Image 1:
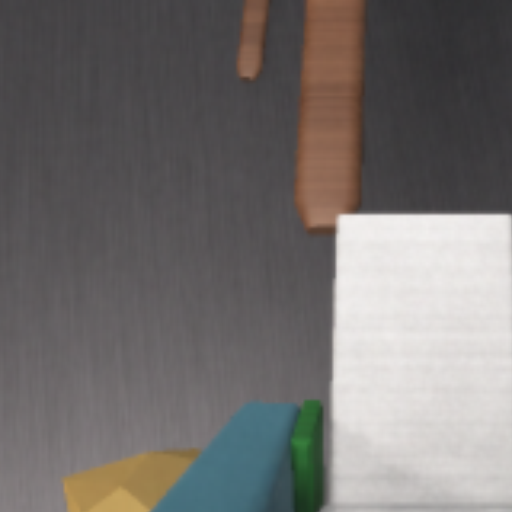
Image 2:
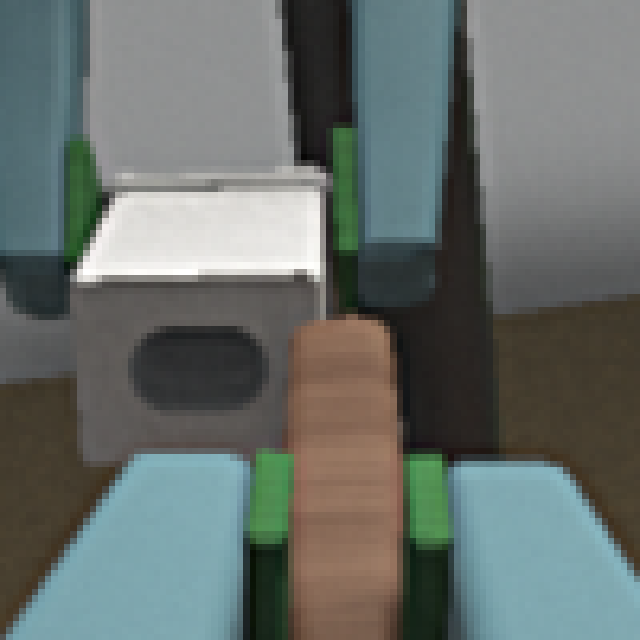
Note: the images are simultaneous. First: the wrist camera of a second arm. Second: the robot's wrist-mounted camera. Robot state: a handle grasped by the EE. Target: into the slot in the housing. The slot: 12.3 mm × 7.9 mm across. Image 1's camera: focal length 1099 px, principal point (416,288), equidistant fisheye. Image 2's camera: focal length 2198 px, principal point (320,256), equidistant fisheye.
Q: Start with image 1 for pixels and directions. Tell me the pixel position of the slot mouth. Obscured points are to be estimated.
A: (425,245)

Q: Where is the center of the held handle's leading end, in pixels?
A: (326,231)

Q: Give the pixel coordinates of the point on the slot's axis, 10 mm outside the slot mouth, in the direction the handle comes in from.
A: (424,178)

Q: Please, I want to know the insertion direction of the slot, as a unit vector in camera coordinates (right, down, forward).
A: [0.00, 0.91, -0.41]

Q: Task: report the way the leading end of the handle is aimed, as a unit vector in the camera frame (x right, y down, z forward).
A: [0.00, 0.91, -0.42]

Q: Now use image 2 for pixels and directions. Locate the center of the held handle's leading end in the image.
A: (339,333)

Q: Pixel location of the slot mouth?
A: (198,369)

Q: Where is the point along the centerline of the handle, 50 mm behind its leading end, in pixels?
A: (342,538)

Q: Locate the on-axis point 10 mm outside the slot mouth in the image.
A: (190,402)

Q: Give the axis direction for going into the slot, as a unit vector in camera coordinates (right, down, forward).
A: [0.01, -0.23, 0.97]

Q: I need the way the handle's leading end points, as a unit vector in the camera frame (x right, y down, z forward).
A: [0.01, -0.23, 0.97]

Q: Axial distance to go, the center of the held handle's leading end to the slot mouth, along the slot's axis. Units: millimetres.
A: 1 mm

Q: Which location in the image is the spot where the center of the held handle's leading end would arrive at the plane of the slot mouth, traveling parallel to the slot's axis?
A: (339,331)

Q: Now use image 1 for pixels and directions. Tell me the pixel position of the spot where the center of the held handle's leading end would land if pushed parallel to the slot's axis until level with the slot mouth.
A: (326,234)

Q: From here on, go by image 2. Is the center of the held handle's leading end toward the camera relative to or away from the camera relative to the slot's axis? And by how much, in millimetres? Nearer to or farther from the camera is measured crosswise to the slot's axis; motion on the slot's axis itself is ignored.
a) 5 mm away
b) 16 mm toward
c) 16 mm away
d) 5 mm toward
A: d

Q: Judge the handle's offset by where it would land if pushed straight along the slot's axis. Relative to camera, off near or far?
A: Near

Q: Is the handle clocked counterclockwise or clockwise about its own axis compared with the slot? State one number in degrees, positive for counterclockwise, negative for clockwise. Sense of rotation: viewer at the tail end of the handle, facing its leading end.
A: +1

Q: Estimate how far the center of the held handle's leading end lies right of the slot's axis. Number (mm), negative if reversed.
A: +12

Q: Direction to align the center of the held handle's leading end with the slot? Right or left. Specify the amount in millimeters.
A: left, 12 mm
